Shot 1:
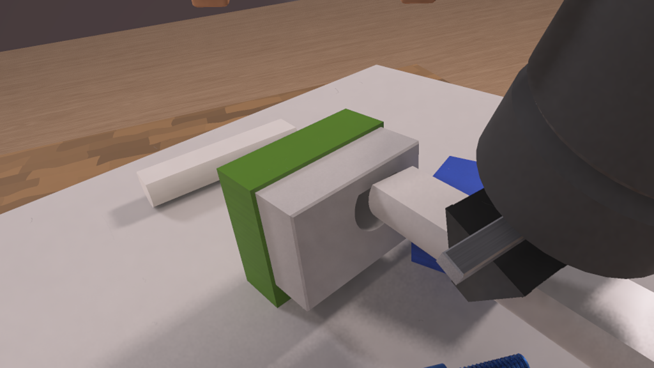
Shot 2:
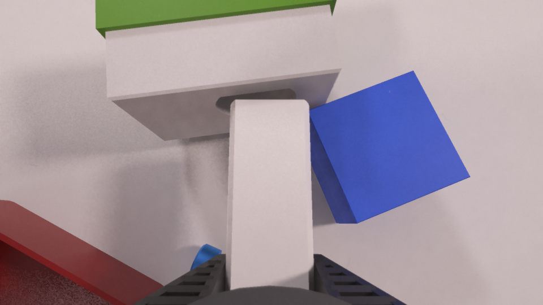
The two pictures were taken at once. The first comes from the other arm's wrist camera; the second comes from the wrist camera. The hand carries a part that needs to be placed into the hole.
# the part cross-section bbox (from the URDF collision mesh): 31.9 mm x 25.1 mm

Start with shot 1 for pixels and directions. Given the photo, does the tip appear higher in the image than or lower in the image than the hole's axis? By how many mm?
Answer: 7.9 mm higher

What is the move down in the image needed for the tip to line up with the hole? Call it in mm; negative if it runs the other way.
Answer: 7.9

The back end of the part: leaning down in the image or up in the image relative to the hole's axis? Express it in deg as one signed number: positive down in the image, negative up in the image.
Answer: 4.7

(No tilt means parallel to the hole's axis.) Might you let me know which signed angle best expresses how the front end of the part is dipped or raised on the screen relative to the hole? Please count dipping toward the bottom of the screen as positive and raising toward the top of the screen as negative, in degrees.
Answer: -4.7°

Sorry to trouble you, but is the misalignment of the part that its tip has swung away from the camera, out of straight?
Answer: Yes

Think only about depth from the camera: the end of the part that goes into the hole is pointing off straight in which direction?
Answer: Away from the camera

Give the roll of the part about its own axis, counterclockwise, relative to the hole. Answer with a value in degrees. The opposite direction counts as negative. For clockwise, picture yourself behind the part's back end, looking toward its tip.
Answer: -0.6
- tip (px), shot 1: (393,190)
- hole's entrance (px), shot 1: (378,200)
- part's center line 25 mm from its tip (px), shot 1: (429,212)
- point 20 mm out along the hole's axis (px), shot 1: (409,215)
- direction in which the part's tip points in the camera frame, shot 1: [-0.56, -0.39, 0.73]
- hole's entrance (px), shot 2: (256,102)
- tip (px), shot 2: (269,108)
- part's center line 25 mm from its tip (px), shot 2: (269,168)
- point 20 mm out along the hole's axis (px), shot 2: (262,147)
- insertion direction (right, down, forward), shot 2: [-0.13, -0.97, 0.21]
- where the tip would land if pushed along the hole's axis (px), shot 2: (267,95)
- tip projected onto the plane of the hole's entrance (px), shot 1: (385,186)

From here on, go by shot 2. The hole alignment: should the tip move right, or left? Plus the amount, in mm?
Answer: 5.2 mm left
